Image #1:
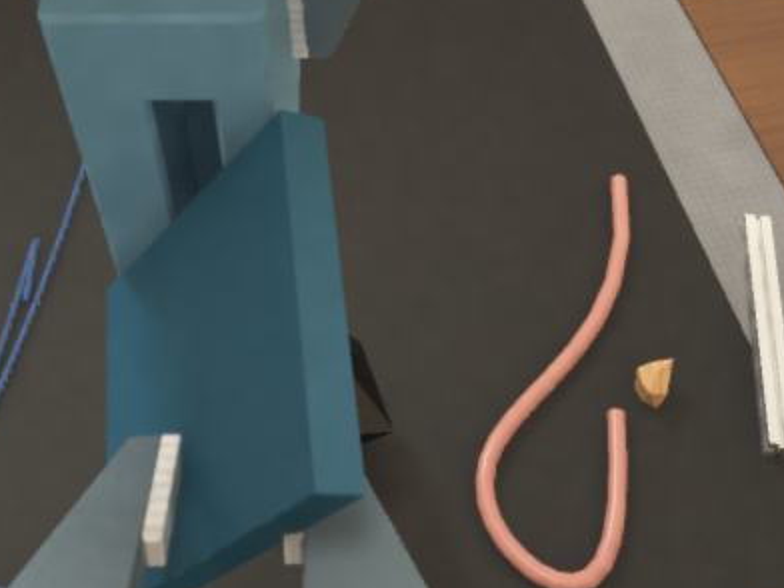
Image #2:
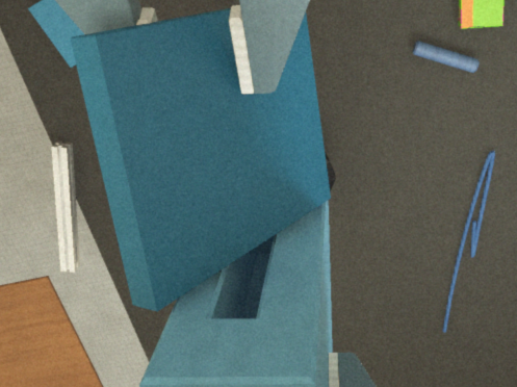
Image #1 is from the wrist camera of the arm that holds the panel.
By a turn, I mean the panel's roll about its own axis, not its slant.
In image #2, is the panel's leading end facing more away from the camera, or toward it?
Away

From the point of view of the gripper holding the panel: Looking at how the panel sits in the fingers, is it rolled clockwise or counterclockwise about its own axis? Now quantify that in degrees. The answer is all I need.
31.9° clockwise
